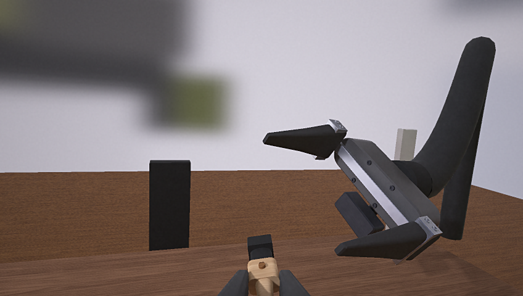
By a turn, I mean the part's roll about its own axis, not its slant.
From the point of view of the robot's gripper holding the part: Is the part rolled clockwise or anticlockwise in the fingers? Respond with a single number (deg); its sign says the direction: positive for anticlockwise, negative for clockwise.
7
